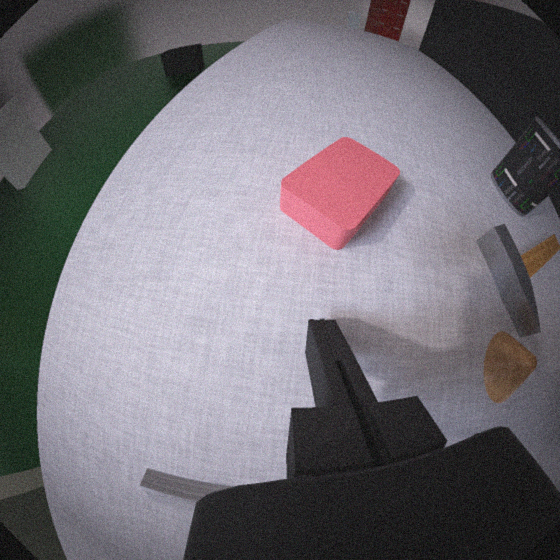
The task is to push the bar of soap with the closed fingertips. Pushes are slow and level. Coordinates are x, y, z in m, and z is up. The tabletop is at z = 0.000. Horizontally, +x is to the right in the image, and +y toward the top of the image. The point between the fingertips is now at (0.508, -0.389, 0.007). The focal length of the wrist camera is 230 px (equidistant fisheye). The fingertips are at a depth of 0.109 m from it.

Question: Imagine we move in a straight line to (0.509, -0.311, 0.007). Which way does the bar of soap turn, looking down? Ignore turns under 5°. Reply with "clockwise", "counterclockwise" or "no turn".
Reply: clockwise

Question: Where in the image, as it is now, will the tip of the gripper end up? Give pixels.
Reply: (314, 205)

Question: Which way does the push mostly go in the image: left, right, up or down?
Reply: up

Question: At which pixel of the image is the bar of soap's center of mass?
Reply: (343, 185)

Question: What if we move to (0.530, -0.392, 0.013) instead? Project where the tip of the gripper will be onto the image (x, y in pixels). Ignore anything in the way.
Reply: (367, 340)

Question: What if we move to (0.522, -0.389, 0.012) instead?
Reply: (351, 333)
